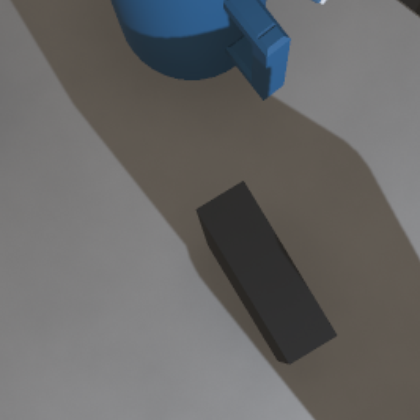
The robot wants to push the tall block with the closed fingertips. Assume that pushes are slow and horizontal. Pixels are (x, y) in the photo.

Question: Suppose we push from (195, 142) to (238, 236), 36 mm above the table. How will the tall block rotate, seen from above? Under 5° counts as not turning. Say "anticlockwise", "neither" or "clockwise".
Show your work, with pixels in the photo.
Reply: In the photo, it goes mostly down.
The center of mass is at (263, 284).
The push's line passes through the center of mass.
Pushing down, through the center of mass, slides it with almost no turn.
Answer: neither
